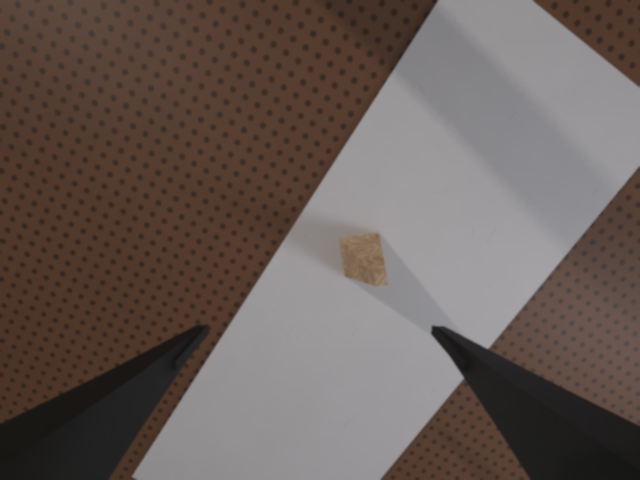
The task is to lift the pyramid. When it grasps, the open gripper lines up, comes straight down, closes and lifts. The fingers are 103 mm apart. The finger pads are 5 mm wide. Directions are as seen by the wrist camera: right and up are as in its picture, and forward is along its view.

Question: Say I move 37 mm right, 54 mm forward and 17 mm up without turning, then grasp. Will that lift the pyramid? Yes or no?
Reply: Yes

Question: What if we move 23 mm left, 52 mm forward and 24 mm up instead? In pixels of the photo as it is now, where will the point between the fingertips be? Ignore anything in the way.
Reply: (285, 266)

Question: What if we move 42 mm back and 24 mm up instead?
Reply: (320, 297)
